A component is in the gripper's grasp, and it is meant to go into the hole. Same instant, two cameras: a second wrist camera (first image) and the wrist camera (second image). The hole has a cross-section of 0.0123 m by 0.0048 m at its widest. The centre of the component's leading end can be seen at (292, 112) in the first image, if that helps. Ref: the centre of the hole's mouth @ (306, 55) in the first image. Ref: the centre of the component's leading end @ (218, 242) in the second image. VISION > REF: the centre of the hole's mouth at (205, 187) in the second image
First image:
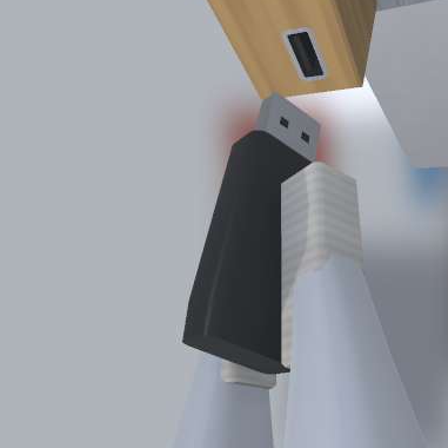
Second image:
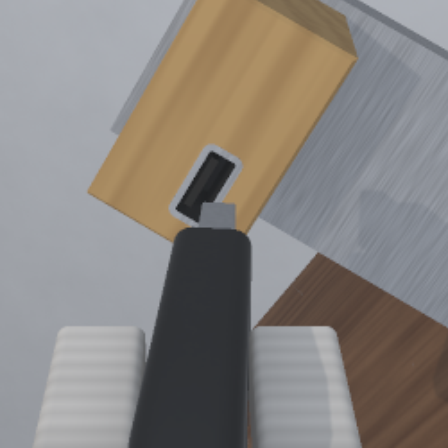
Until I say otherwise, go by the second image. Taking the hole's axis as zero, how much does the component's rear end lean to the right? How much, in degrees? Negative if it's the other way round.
2
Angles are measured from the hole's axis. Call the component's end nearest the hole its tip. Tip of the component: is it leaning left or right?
Left.
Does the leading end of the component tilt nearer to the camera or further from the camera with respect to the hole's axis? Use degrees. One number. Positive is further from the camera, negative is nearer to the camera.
-1
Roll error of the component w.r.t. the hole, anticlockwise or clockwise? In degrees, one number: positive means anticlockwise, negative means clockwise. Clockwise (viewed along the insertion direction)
29
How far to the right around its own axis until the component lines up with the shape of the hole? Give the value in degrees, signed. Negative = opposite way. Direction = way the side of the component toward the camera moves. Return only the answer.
29
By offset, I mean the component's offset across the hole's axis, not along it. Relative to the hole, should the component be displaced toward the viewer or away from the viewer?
Away from the viewer
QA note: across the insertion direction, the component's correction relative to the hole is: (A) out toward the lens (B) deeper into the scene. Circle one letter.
B
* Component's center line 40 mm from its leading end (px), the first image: (251, 302)
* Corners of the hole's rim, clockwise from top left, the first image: (286, 35), (307, 31), (324, 74), (304, 77)
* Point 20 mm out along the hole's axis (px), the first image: (288, 123)
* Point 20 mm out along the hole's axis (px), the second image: (189, 251)
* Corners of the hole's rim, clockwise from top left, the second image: (210, 149), (236, 164), (199, 224), (174, 209)
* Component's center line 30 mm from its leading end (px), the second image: (199, 406)
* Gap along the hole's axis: 21.2 mm
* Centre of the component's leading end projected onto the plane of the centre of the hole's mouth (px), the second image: (230, 175)
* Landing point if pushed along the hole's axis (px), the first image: (311, 39)
